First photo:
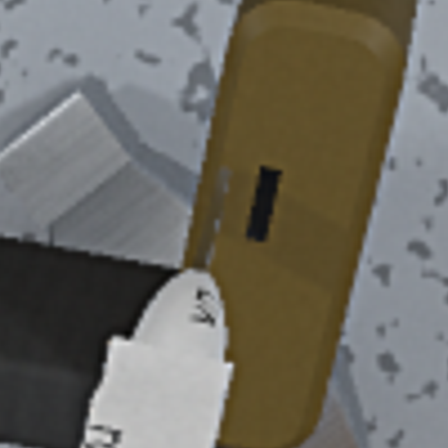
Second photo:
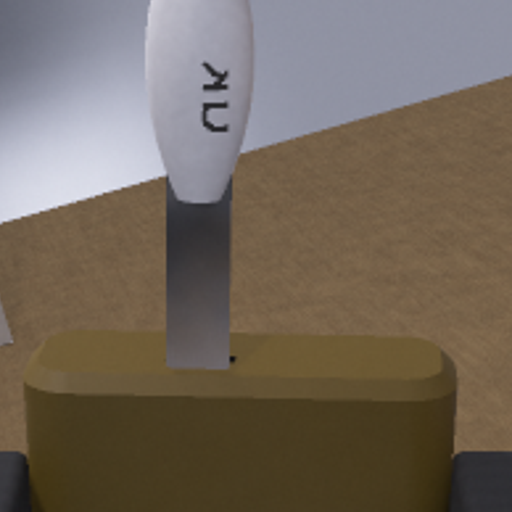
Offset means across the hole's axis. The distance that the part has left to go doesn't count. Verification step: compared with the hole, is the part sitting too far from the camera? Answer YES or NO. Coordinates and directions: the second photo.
NO
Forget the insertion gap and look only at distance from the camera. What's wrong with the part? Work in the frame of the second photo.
Too close to the camera.
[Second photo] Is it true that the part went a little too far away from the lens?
No
